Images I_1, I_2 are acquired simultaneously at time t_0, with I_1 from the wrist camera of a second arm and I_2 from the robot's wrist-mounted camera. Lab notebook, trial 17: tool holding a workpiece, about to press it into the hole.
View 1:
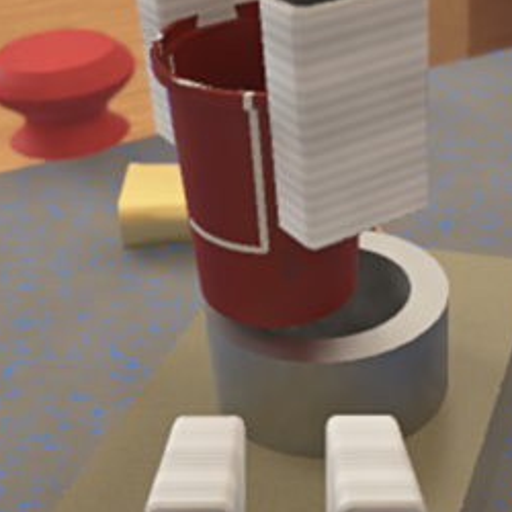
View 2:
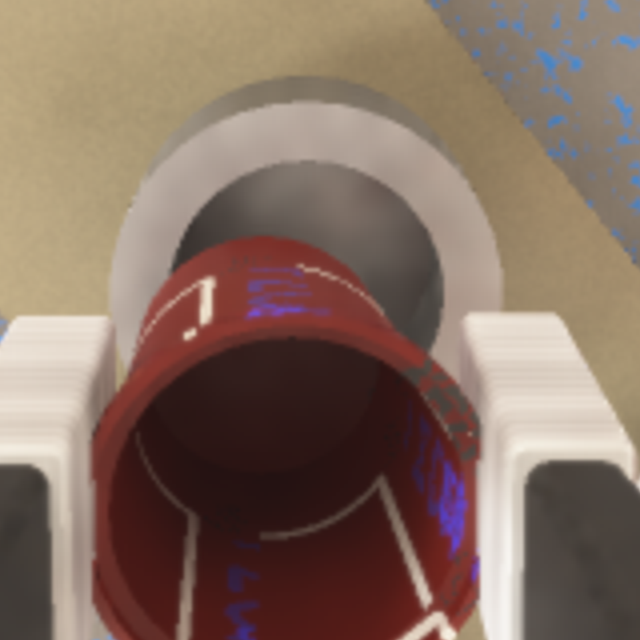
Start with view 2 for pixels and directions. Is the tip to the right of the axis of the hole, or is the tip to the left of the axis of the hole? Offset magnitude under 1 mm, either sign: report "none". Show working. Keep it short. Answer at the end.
Tip at (262,359), hole at (306,295)
Gap along the axis ≈ 2.0 mm
Pushed straight in, it lands at (262,353)
Its miss has a component of 43.4 px left
Scale that way ≈ 9.91 px/mm
Offset = 43.4 / 9.91 = 4.4 mm
Final answer: Left
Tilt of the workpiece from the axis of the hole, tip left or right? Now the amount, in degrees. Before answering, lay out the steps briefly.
Tip at (262,359)
30 mm back along its center line: (281,469)
If it were straight, that would be at (257,470)
The difference has a component of 24.1 px right
At about 12.13 px/mm, that's 24.1 / 12.13 = 2.0 mm
Its back end leans asin(2.0 / 30) = 4° that way, so its tip points left
Final answer: 4 degrees left
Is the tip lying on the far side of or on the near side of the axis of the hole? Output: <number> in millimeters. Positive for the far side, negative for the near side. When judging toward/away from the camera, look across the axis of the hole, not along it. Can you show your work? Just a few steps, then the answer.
View 2: tip at (262,359), hole at (306,295)
View 1: tip at (278,279), hole at (325,289)
Let g be the gap along the axis, d the offset away from view 2's camera, and s the offset to the right in view 2
s ≈ -4.4 mm
In view 2 it looks 6.1 mm out along the axis: 0.27 g + 0.96 d + 0.05 s = 6.1
In view 1 it looks 2.1 mm out along the axis: 0.84 g - 0.27 d - 0.47 s = 2.1
Solving: g = 2.0 mm, d = 6.0 mm
Final answer: 6.0
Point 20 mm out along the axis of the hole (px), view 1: (317,178)
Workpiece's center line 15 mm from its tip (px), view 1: (274,199)
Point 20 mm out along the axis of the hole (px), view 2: (309,356)
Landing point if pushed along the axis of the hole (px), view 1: (279,289)
